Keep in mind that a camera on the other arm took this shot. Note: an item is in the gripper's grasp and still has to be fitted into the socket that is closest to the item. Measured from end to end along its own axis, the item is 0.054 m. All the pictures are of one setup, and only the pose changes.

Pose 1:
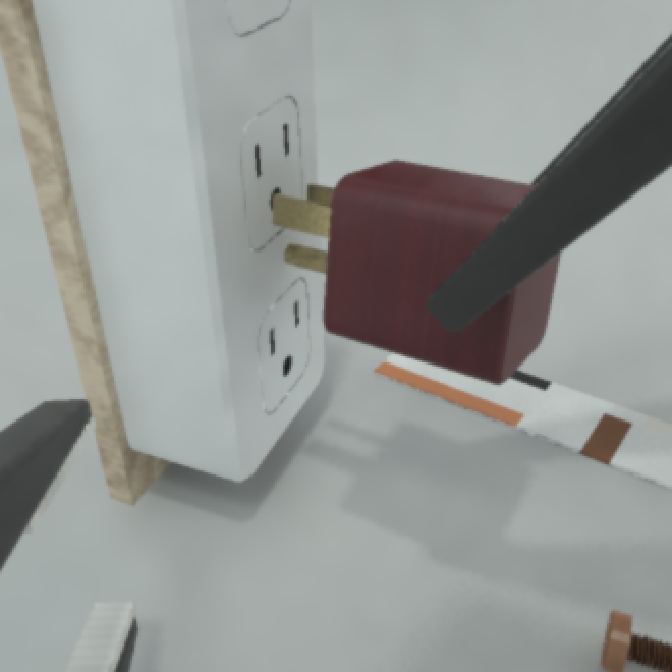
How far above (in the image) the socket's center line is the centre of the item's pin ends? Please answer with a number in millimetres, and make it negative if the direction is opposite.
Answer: -10.4

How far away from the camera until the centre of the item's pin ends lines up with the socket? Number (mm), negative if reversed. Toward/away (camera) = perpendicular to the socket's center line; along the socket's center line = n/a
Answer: -4.8
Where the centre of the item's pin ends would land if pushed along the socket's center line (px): (276,224)

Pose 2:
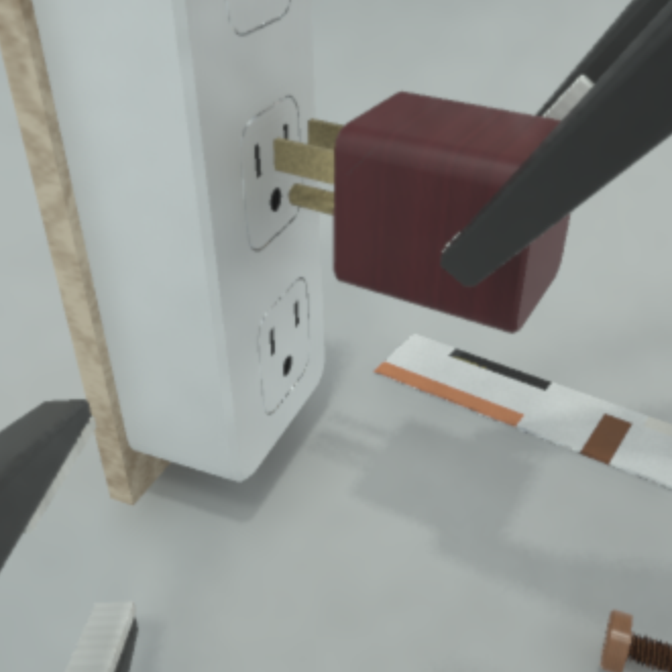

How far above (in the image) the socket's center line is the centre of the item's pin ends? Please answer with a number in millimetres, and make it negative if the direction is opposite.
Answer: 1.8
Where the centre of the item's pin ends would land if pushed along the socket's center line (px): (275,164)

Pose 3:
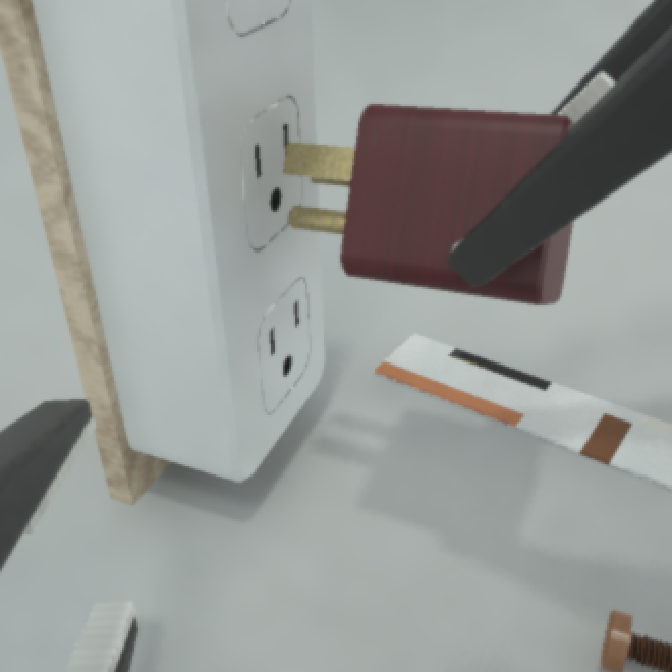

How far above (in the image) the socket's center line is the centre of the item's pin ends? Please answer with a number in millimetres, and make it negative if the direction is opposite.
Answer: -2.3

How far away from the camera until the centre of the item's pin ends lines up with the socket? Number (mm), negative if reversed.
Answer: -0.9
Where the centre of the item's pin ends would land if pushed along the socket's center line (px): (274,184)

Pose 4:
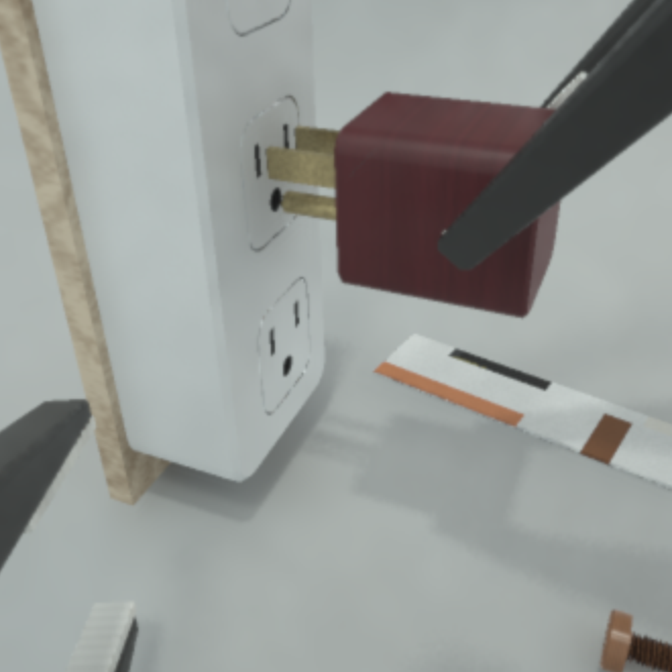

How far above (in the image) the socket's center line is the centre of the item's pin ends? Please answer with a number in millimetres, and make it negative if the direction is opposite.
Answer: 0.0

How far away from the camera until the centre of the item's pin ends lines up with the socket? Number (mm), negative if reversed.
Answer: 0.0
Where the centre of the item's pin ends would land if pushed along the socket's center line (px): (274,173)

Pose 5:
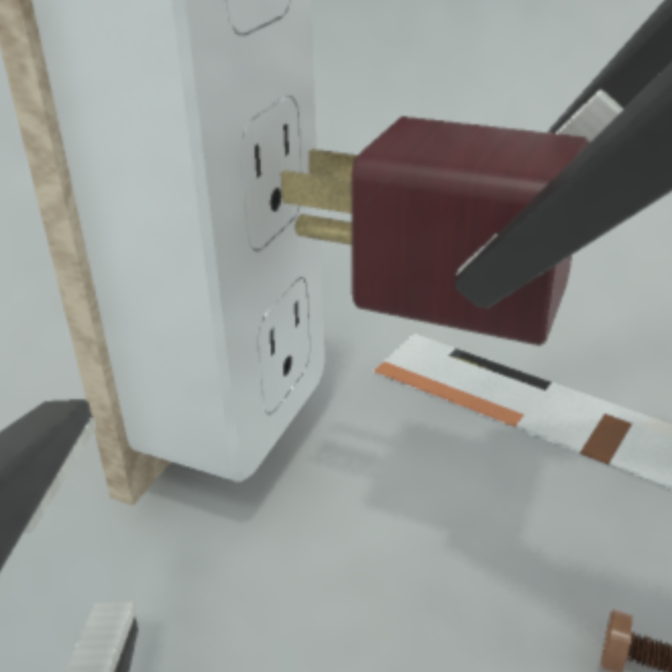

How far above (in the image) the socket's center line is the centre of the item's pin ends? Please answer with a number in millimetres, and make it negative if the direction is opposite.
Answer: -4.3

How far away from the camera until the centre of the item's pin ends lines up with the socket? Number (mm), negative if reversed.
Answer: 0.5
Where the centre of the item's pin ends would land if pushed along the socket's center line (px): (270,194)

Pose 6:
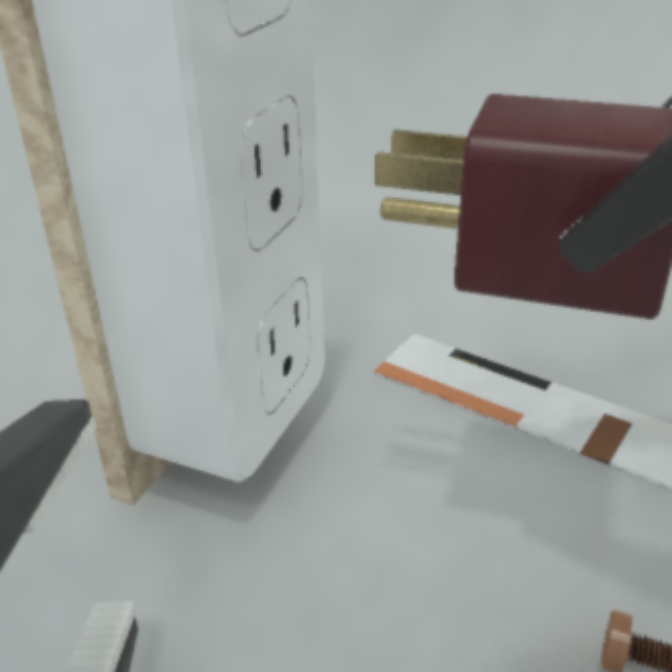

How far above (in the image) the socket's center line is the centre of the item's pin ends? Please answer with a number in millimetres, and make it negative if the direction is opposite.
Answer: 1.7

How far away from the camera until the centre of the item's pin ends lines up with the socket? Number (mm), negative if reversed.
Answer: -2.2
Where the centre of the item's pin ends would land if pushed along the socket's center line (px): (279,166)

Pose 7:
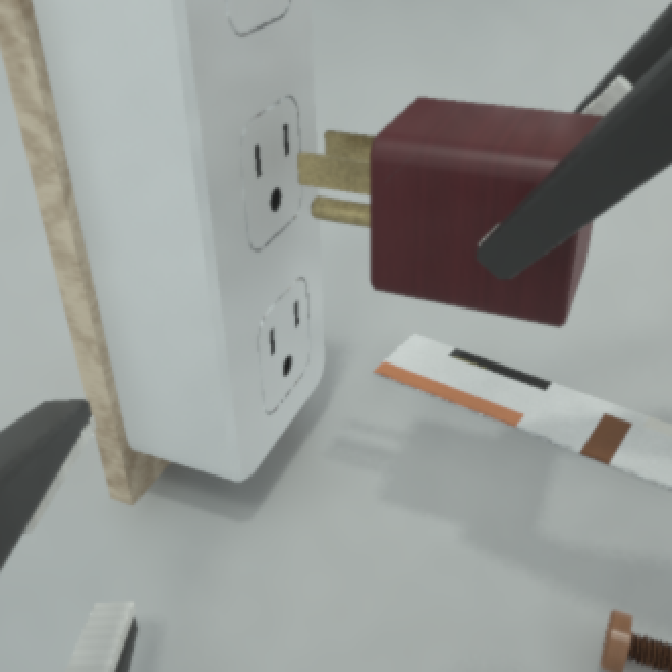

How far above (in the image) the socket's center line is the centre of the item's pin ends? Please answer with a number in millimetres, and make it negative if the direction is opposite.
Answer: -0.2

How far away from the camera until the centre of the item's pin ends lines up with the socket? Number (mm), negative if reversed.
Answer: -0.1
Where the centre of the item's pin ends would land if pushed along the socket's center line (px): (274,174)

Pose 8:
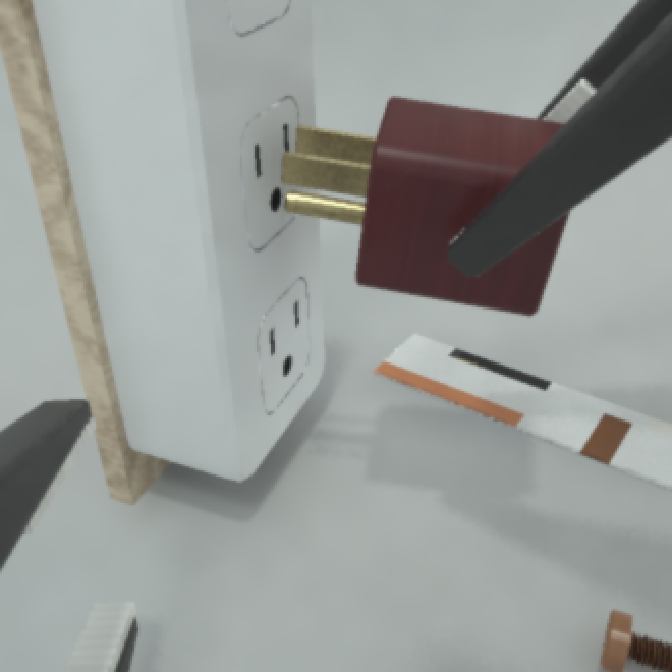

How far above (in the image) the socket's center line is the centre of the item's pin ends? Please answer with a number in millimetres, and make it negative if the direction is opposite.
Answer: 0.0

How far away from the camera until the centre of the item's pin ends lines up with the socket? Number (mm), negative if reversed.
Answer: 0.0
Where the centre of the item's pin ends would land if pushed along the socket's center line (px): (274,173)
